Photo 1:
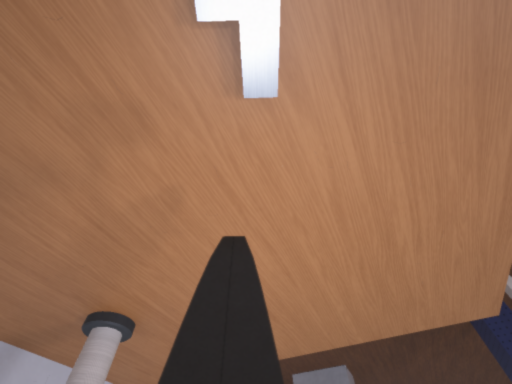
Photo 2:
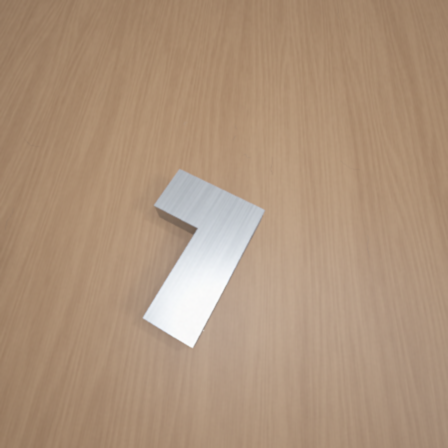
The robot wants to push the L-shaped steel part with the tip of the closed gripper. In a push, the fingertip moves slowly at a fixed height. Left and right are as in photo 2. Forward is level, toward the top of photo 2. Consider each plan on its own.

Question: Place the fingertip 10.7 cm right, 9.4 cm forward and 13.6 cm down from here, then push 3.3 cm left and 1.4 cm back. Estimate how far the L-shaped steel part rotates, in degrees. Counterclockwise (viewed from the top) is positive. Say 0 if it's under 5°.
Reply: 13

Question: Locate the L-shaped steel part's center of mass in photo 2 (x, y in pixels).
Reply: (203, 246)

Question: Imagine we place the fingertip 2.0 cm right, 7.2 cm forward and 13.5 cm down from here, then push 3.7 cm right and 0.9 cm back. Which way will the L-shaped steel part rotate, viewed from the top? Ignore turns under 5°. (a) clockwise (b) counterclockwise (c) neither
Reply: b

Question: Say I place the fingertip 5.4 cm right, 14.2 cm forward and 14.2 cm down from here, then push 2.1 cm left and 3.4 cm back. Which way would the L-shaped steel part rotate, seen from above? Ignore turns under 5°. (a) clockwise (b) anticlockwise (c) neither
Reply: b
